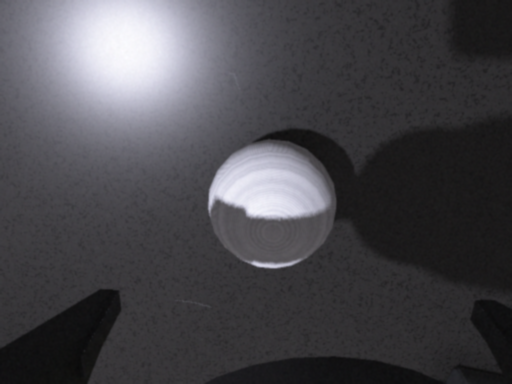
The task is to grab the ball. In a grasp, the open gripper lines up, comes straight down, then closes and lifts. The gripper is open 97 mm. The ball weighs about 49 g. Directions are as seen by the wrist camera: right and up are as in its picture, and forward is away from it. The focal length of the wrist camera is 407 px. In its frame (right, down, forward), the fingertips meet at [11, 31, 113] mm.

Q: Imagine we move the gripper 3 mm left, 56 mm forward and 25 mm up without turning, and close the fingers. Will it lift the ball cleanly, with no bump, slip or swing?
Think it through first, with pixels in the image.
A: Open fingertips: [157, 204] and [391, 210]
Their height above the table: 32 mm
Way in: clear.
The fingers overlap it by 22 mm from their tips.
Width at the pads: 51 mm
Once gripped, the pads press on it about 10° from head-on.
Weight: about 49 g
Center of mass: [271, 203], 1 mm horizontally from the middle of where it's gripped
The pads can hold that.
Answer: Yes.

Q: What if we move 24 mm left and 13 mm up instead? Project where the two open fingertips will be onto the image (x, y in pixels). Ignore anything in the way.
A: [35, 253] and [385, 262]
